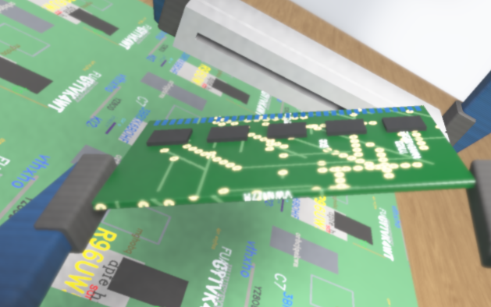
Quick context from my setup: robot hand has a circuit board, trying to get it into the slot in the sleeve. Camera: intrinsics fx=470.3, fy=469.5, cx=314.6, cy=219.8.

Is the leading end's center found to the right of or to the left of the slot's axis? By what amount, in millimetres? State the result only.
8.3 mm left
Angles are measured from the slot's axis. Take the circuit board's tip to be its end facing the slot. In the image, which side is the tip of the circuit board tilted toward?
Left
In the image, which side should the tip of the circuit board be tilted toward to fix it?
Right
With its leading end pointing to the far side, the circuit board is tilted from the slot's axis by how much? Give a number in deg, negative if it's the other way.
9.4
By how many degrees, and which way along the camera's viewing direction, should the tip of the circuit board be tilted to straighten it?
9.4° toward the camera
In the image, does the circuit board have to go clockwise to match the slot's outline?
Yes.
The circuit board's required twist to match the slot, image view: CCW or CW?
CW
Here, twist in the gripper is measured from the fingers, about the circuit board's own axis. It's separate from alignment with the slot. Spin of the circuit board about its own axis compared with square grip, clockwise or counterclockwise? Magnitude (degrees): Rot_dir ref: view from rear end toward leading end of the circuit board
0.8° counterclockwise
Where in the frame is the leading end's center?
(287, 115)
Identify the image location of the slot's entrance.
(320, 99)
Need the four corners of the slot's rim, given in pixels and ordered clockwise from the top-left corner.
(201, 34), (425, 149), (421, 154), (199, 41)
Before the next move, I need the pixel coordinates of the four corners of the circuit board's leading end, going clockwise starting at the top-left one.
(155, 120), (417, 105), (417, 111), (156, 125)
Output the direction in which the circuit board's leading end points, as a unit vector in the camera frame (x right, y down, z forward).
[-0.04, -0.54, 0.84]
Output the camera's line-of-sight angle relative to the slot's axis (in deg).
27.2
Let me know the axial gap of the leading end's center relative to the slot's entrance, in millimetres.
9.8
